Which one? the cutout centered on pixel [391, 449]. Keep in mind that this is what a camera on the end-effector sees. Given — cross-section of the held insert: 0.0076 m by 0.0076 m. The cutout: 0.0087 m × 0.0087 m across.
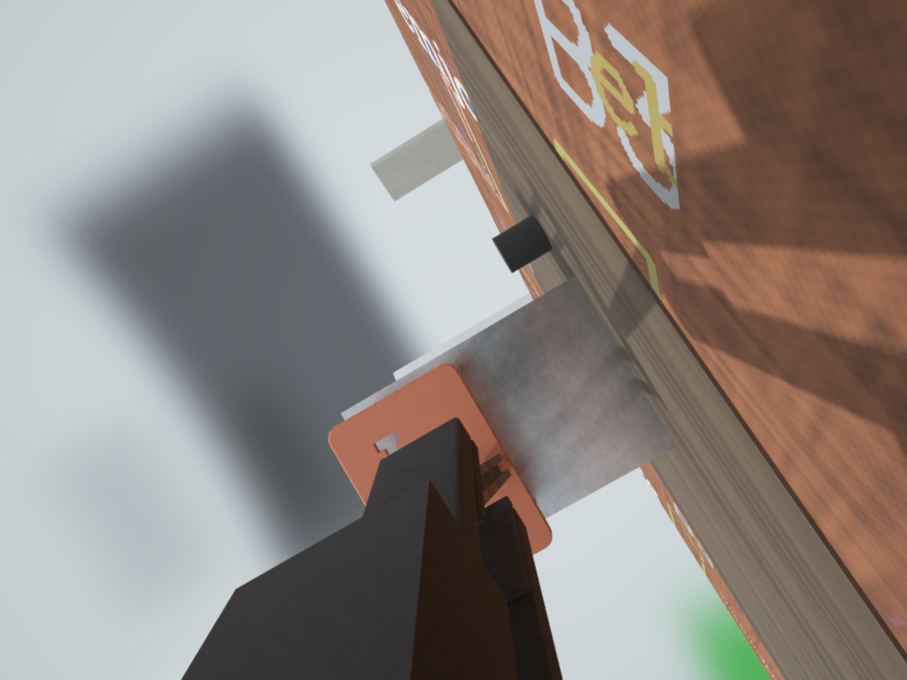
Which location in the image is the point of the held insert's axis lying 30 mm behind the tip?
[482, 479]

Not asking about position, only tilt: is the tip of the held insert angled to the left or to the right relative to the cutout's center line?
Right

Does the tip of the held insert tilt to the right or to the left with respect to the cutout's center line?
Right

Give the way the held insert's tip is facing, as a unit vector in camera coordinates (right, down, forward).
[0.17, 0.11, 0.98]

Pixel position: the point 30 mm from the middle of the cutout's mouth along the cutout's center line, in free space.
[371, 472]

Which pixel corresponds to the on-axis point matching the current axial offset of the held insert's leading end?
[391, 450]

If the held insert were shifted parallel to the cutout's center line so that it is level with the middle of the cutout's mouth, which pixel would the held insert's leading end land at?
[495, 469]

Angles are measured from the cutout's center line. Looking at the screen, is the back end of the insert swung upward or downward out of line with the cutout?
upward

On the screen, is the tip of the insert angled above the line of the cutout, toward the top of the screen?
No

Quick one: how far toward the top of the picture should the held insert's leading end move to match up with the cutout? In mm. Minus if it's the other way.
6

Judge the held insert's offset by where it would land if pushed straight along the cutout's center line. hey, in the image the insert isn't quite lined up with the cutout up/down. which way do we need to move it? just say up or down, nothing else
up

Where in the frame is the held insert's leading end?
[495, 470]
